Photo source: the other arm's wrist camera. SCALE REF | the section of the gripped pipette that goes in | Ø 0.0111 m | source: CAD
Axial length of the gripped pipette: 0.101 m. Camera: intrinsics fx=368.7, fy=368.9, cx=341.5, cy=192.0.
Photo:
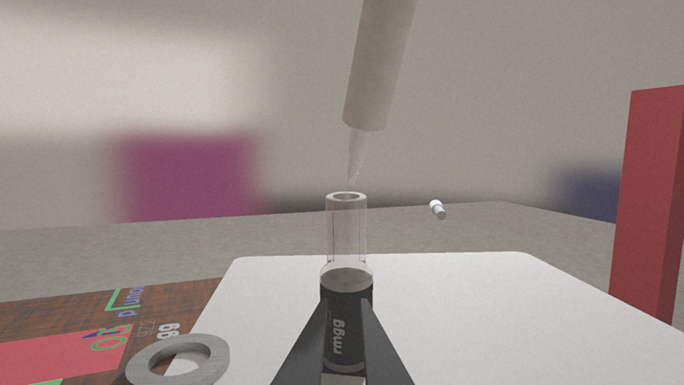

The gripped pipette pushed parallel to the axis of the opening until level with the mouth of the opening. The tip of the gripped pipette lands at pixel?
(349, 195)
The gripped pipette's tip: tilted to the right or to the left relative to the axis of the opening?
left
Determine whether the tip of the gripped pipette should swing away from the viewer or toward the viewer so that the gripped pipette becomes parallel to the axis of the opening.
toward
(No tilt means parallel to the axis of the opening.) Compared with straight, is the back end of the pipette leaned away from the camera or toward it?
Toward the camera
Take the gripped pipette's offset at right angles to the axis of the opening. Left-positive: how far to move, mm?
1.4 mm
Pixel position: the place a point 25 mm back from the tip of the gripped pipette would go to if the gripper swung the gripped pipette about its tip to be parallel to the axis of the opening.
(349, 134)
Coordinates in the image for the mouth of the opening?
(346, 196)
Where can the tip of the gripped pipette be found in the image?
(349, 188)
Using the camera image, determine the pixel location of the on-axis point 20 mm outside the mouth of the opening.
(346, 152)
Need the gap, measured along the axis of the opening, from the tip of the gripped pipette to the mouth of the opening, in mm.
3.0
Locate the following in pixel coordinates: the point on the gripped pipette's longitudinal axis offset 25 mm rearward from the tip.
(360, 139)
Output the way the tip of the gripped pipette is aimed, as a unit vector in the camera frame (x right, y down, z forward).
[-0.17, 0.84, 0.52]
